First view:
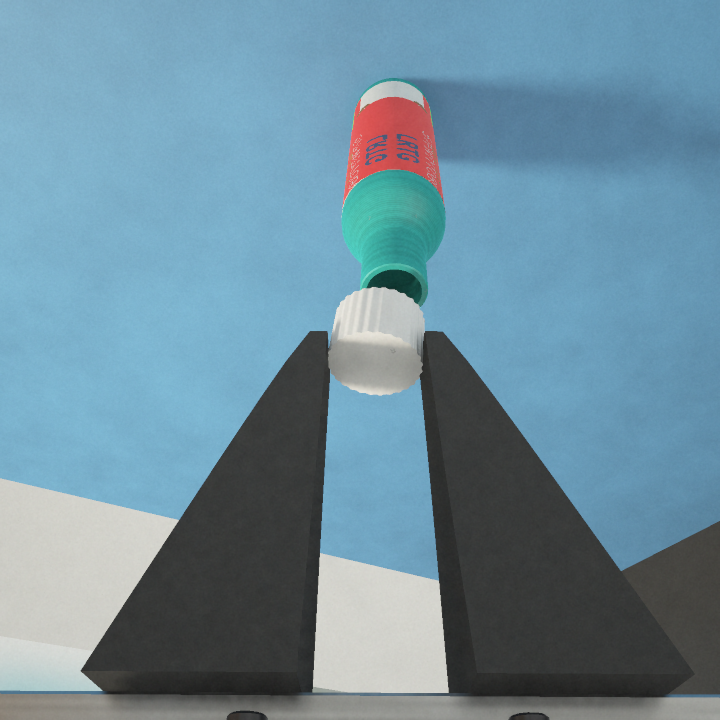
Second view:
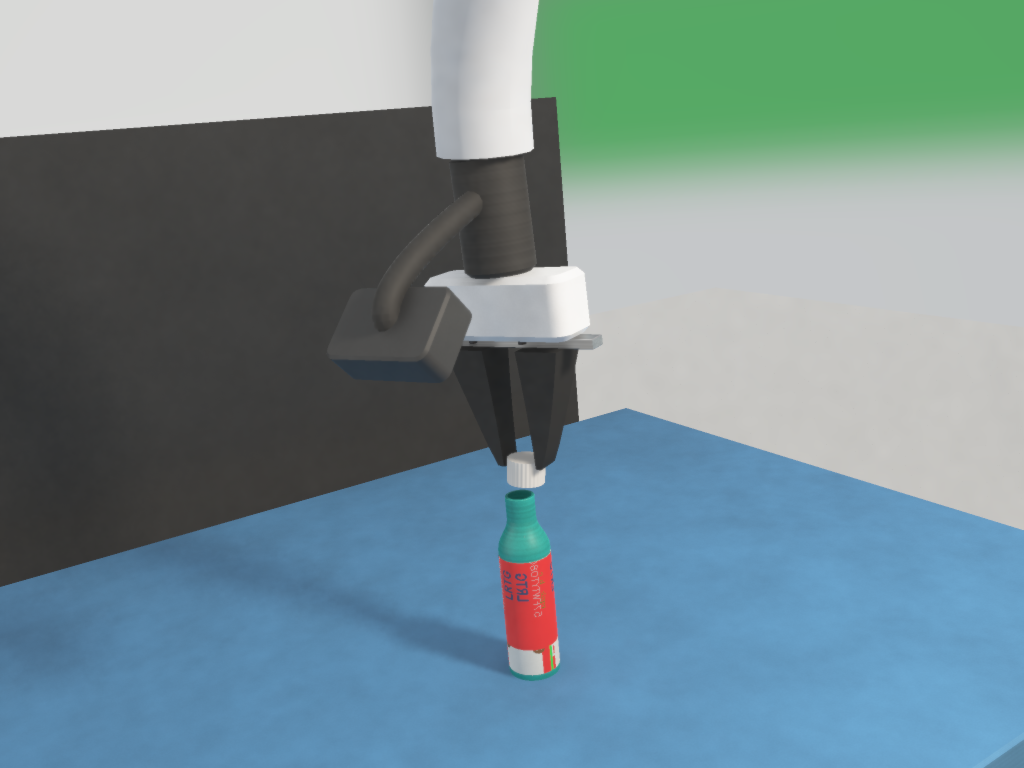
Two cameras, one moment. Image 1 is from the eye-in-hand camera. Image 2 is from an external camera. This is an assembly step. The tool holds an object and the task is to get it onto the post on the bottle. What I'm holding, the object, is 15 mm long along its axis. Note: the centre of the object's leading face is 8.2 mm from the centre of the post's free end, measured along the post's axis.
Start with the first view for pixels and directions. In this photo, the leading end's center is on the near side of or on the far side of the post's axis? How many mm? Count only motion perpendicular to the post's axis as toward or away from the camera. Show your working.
The first view: leading end at [379, 321], post at [394, 292]
The second view: leading end at [526, 481], post at [519, 494]
Let g be the gap along the axis, d the offset away from the first view's camera, and s the offset to the right in the first view
s ≈ -3.7 mm
In the first view it looks 7.3 mm out along the axis: 0.61 g + 0.79 d + 0.02 s = 7.3
In the second view it looks 7.8 mm out along the axis: 0.93 g + 0.31 d + 0.2 s = 7.8
Solving: g = 8.2 mm, d = 3.0 mm
Answer: Far side, 3.0 mm

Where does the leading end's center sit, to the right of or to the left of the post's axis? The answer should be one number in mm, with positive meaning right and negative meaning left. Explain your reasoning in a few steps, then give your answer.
Leading end at [379, 321], post at [394, 292]
Gap along the axis ≈ 8.2 mm
Pushed straight on, it lands at [380, 301]
Its miss has a component of 13.8 px left
Scale that way ≈ 3.75 px/mm
Offset = 13.8 / 3.75 = 3.7 mm
Answer: -3.7

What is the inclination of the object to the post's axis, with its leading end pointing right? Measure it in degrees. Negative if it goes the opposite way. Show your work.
Leading end at [379, 321]
10 mm back along its center line: [376, 349]
If it were straight, that would be at [379, 348]
The difference has a component of 3.0 px left
At about 4.07 px/mm, that's 3.0 / 4.07 = 0.7 mm
Its tail end leans asin(0.7 / 10) = 4° that way, so its leading end points right
Answer: 4
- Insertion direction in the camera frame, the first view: [0.04, -0.71, 0.71]
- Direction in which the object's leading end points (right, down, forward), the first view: [0.11, -0.74, 0.66]
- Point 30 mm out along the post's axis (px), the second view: [515, 448]
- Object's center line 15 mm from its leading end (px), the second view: [526, 457]
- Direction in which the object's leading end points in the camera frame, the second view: [-0.01, 0.97, 0.25]
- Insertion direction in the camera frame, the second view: [0.09, 0.96, 0.26]
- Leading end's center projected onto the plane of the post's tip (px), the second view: [527, 493]
